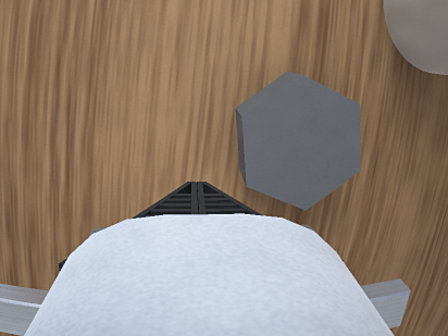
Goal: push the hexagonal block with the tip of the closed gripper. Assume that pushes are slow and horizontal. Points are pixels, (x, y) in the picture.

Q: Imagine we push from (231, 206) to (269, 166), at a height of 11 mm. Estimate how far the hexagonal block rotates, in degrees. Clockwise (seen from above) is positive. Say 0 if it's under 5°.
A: 0
